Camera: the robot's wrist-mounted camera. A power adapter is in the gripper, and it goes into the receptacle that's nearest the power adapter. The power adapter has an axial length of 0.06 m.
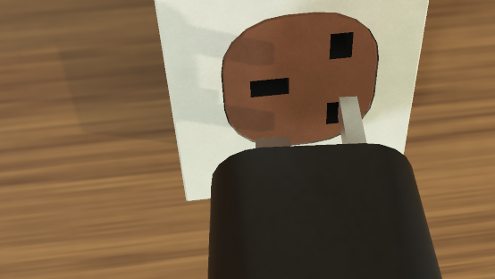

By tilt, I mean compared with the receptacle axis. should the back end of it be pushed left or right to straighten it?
right
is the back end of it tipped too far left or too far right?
left
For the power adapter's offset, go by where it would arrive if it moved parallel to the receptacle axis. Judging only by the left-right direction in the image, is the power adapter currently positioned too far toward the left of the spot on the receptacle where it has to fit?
Yes
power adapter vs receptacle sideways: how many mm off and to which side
2 mm, left
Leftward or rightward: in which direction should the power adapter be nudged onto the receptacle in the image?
Rightward
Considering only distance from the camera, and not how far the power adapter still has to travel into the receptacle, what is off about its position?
It is too far from the camera
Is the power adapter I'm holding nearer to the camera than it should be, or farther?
It's farther than it should be.
